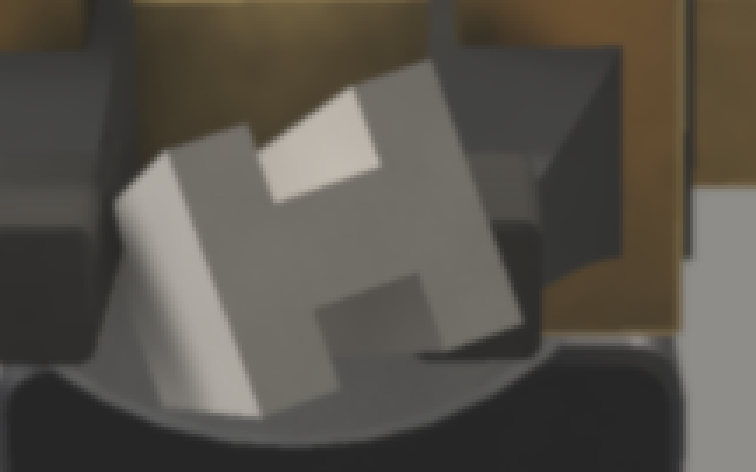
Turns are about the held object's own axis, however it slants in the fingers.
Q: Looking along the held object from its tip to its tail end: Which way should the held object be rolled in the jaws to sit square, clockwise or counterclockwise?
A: clockwise

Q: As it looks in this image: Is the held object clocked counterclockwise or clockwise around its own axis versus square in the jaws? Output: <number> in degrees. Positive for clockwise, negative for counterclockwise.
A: -19.1

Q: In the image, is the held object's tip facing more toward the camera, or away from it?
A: toward
